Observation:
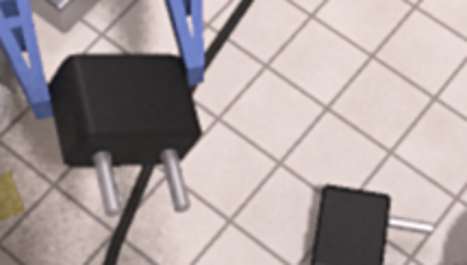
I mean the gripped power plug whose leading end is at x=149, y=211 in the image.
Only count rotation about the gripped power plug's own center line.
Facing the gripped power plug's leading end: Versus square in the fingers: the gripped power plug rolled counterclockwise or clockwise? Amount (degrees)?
24.5° clockwise
